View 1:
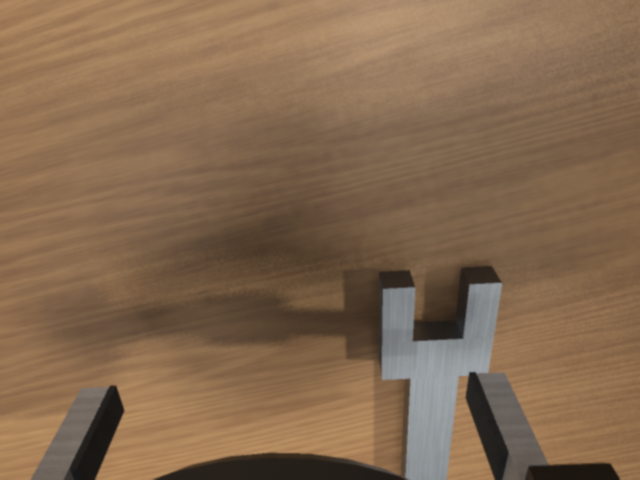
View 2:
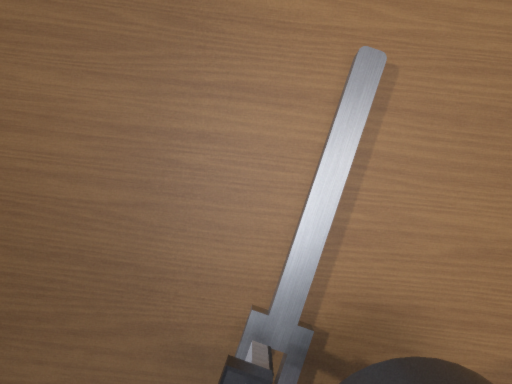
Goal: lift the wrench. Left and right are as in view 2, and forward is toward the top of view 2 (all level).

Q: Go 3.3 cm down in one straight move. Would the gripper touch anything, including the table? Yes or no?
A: Yes
